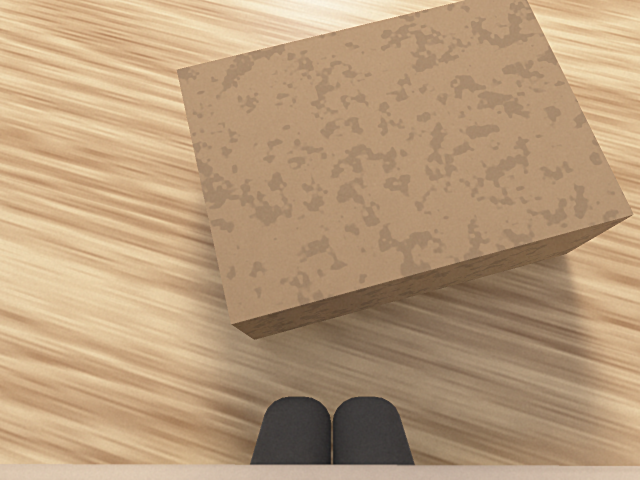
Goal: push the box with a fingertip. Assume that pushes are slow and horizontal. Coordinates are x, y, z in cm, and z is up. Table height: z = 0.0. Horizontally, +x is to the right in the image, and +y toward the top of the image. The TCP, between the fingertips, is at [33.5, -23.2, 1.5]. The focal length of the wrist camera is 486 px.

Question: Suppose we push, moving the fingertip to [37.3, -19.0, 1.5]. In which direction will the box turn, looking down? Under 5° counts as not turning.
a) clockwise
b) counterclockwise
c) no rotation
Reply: b

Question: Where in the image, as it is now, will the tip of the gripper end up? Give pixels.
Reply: [499, 225]

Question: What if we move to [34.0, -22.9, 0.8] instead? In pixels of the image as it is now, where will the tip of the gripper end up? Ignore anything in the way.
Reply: [352, 407]
